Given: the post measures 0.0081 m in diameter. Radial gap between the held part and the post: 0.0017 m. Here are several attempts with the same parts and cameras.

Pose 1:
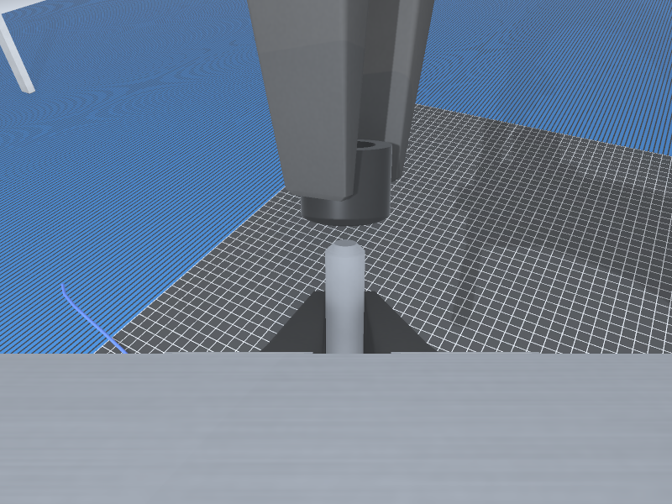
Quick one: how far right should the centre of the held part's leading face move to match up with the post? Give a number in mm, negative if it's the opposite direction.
0
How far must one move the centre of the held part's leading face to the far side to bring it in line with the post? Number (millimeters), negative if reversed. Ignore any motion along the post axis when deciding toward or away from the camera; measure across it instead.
0
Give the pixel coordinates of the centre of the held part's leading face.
[345, 214]
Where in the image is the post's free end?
[345, 242]
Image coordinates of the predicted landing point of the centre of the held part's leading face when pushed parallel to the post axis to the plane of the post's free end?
[345, 242]

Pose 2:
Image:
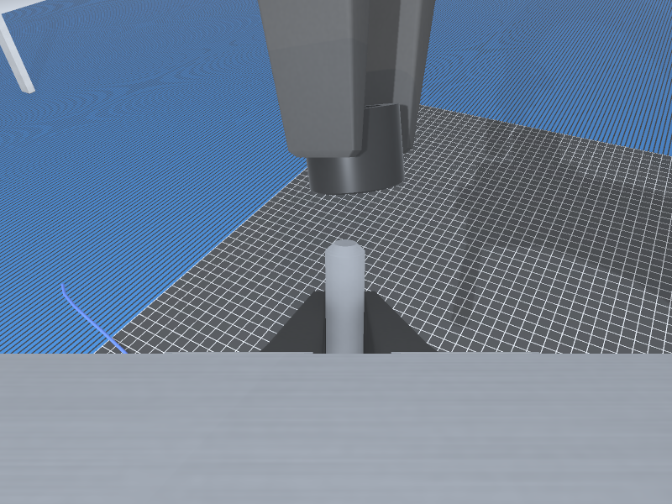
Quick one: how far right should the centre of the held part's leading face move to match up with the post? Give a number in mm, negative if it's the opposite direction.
-2
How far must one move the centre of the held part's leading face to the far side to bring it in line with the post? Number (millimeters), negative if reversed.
4
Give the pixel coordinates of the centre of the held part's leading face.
[357, 185]
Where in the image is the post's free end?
[345, 242]
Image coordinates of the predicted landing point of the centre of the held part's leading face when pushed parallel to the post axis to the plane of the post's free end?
[356, 250]

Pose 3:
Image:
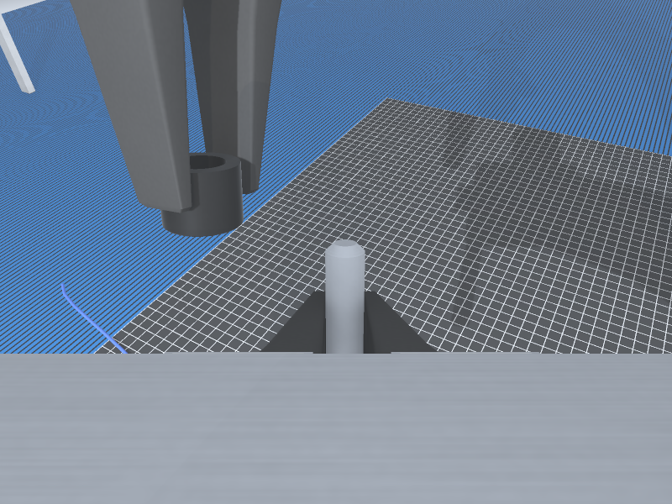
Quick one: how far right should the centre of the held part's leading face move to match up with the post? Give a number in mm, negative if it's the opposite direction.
29
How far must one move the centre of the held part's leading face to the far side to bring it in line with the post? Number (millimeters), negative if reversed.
-16
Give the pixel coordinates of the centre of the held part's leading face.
[203, 222]
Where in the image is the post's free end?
[345, 242]
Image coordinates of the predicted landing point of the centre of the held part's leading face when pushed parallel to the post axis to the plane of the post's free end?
[204, 226]

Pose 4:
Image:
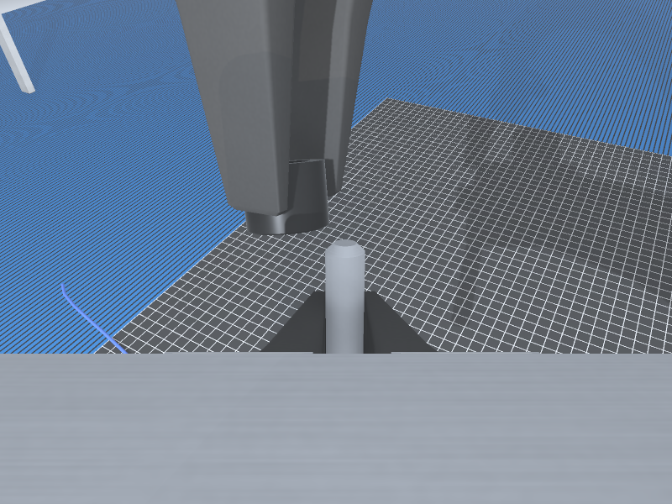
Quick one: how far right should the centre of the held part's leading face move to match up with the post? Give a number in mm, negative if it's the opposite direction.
12
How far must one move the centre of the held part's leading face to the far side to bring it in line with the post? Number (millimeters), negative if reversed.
-7
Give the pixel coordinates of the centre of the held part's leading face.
[288, 227]
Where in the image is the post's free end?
[345, 242]
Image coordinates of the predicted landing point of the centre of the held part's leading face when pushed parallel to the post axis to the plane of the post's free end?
[288, 233]

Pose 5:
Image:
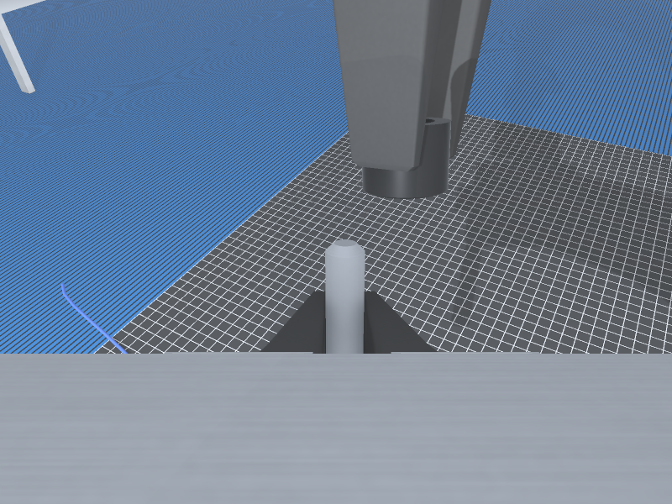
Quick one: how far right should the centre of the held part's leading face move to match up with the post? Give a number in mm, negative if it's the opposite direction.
-12
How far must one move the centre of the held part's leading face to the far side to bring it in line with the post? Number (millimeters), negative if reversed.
-7
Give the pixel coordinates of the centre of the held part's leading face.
[404, 188]
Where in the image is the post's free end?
[345, 242]
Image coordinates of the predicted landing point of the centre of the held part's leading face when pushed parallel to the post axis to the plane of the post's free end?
[402, 233]

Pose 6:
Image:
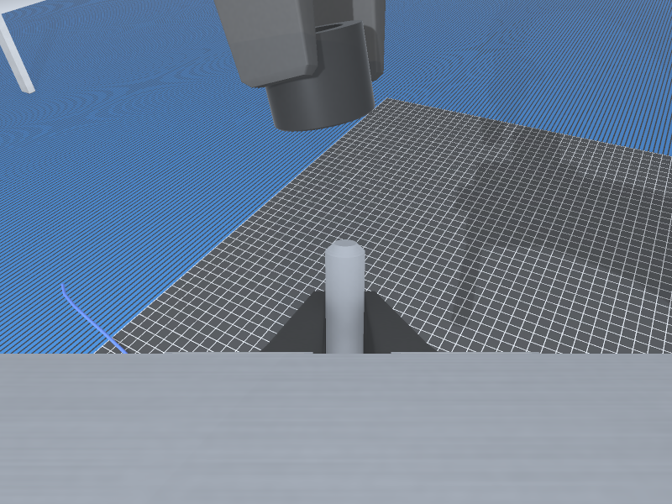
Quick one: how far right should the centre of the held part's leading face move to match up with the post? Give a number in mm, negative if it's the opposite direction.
4
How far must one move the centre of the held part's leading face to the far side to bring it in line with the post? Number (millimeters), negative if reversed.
7
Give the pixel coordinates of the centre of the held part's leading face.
[324, 116]
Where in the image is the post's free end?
[345, 242]
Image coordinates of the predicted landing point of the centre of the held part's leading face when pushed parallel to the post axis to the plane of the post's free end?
[325, 254]

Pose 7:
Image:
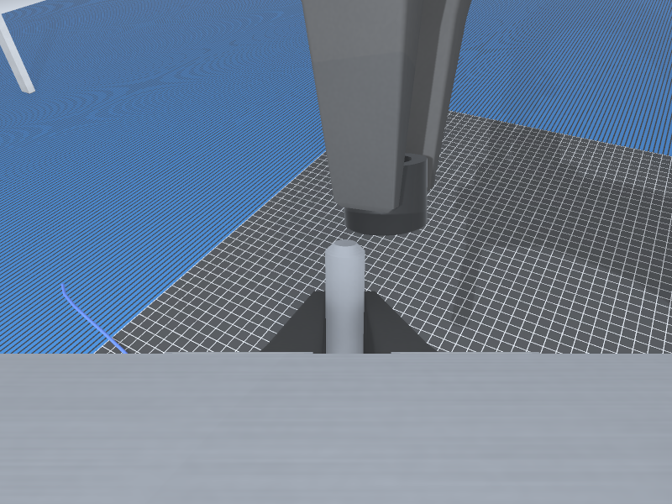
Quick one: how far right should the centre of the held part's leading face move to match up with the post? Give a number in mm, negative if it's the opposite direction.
-8
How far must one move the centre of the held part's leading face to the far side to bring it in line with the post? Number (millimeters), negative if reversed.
-8
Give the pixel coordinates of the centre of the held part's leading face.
[385, 223]
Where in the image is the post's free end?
[345, 242]
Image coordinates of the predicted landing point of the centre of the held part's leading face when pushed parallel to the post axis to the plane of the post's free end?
[385, 231]

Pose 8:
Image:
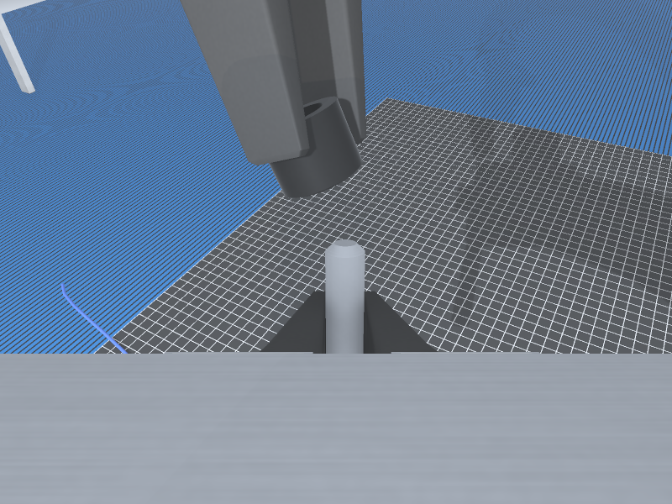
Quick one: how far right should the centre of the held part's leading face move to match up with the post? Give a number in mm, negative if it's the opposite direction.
4
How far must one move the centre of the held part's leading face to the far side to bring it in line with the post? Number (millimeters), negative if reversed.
-7
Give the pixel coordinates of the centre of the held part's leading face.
[323, 177]
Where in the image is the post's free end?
[345, 242]
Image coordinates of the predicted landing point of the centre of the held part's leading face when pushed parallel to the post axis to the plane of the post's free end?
[323, 233]
